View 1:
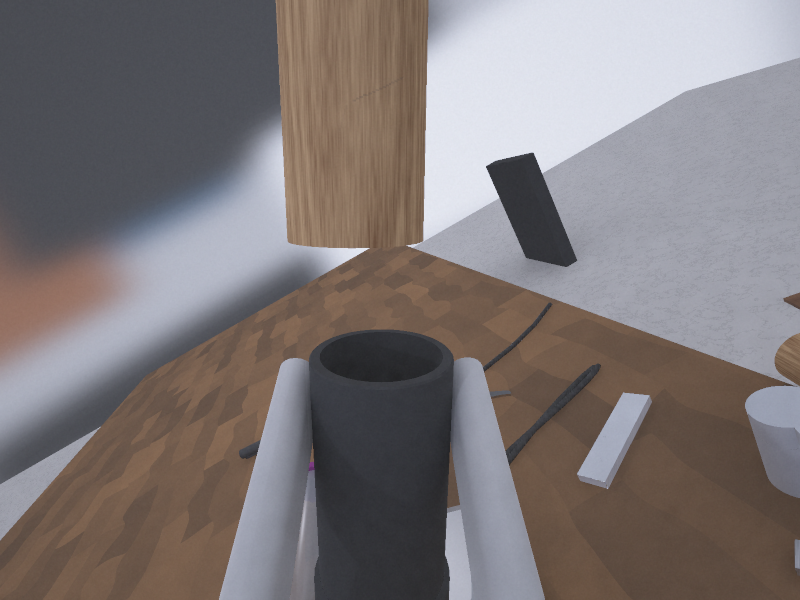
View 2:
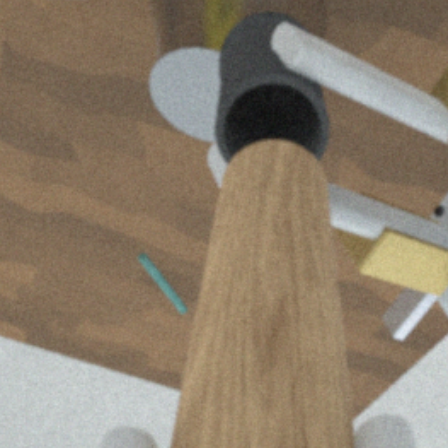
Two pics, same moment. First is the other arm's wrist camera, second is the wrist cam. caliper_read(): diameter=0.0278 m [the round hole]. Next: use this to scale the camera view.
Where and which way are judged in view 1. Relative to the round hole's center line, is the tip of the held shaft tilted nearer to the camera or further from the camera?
nearer
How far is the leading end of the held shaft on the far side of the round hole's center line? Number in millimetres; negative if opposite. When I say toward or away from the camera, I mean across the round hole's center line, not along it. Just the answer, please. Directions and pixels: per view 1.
-2.8
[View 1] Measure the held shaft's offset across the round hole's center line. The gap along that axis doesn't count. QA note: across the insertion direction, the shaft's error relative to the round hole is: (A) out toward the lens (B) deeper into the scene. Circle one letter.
A
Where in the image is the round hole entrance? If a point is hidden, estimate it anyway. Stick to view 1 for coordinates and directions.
(381, 353)
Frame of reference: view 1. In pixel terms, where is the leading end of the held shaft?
(356, 239)
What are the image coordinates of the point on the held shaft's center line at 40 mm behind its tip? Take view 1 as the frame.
(353, 20)
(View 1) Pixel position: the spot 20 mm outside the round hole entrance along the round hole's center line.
(381, 267)
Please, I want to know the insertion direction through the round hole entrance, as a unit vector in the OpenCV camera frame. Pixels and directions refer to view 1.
[0.00, 0.96, 0.27]
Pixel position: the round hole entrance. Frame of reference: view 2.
(272, 132)
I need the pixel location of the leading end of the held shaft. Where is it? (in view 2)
(274, 191)
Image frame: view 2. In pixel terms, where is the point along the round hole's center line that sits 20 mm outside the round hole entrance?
(273, 160)
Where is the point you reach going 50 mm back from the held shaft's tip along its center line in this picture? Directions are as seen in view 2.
(270, 292)
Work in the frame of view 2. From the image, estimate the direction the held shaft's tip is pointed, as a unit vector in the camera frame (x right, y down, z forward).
[0.03, -0.53, 0.85]
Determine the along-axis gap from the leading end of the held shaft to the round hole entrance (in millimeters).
26.4 mm
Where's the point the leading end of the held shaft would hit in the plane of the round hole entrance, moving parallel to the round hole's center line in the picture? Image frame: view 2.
(272, 152)
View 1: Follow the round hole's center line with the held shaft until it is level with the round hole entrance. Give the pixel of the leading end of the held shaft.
(358, 359)
